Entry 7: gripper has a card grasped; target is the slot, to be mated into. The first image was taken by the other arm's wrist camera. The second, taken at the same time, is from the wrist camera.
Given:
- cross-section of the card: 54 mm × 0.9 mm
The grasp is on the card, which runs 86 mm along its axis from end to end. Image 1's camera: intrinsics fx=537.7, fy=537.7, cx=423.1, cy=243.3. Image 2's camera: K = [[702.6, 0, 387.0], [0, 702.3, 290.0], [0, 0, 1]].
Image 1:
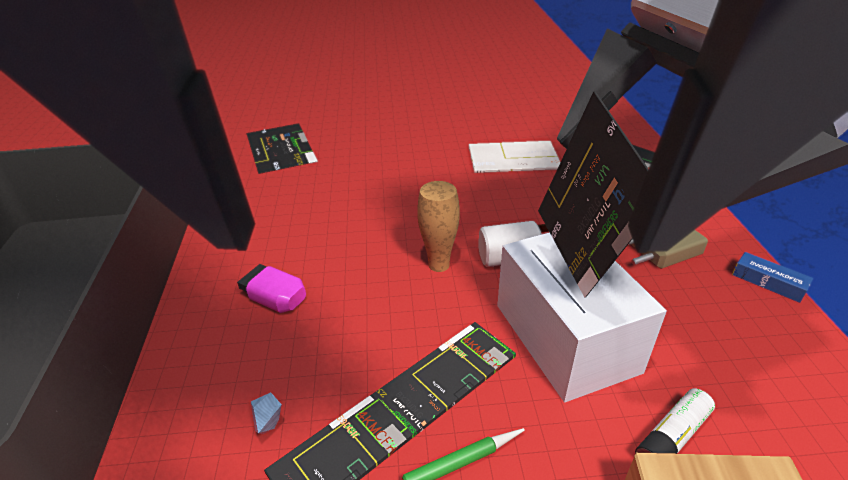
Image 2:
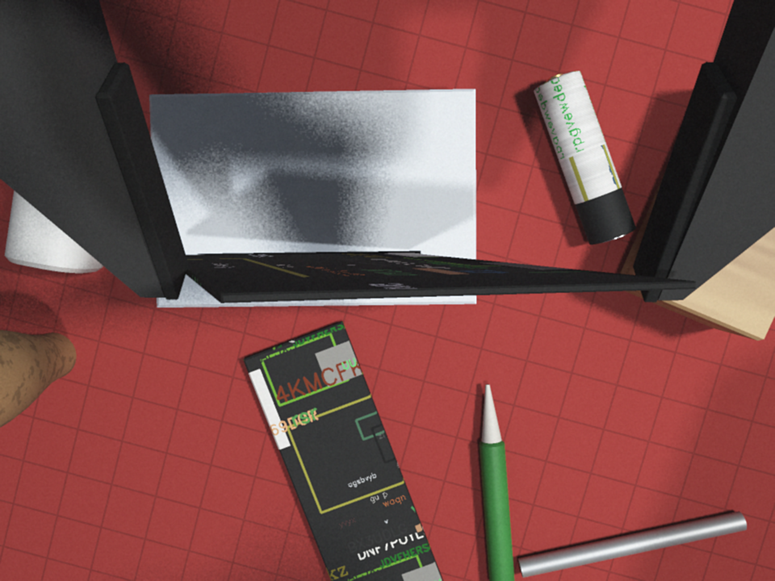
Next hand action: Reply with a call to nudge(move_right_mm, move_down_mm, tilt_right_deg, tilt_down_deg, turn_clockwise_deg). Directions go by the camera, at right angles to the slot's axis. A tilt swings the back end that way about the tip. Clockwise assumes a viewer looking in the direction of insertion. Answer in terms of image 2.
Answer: nudge(0.0, 0.1, -21, -1, -1)
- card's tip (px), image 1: x=560, y=252
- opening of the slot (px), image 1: x=555, y=279
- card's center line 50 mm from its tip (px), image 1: x=594, y=195
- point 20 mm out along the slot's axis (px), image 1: x=560, y=250
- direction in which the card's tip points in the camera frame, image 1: [-0.08, 0.51, 0.86]
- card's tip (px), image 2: x=297, y=255
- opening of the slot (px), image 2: x=308, y=254
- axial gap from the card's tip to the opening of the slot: 19 mm
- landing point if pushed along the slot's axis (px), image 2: x=308, y=254
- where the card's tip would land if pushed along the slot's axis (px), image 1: x=556, y=279
